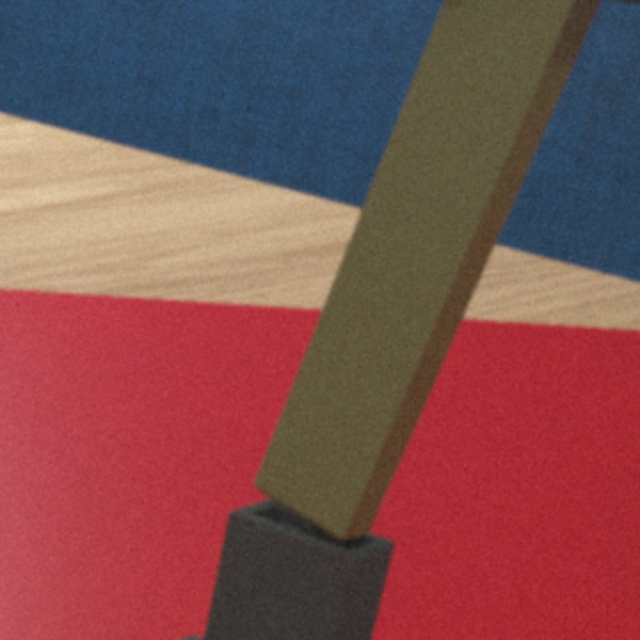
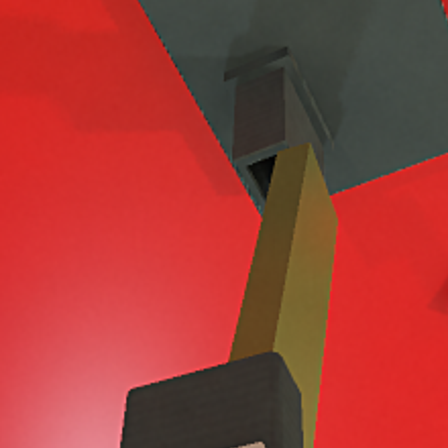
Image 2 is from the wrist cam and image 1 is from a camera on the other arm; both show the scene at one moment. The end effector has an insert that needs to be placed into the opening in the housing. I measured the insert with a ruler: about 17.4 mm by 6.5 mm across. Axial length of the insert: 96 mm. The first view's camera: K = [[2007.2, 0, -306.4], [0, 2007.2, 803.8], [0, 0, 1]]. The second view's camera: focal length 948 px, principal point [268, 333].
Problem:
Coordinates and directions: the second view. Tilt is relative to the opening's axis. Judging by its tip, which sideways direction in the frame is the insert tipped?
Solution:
Right

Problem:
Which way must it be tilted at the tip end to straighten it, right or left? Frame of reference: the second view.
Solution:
left

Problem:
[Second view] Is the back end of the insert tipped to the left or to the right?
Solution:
left

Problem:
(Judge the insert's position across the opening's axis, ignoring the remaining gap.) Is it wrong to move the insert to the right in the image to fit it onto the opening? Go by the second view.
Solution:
Yes

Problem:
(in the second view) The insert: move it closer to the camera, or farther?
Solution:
Farther

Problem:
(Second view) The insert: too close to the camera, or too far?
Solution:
Too close

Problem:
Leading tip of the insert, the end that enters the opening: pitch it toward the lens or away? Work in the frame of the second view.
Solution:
Toward the lens

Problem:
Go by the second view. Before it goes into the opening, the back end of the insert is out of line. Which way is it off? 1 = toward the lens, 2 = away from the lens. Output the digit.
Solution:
1

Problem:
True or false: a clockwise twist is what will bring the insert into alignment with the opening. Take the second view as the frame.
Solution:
False
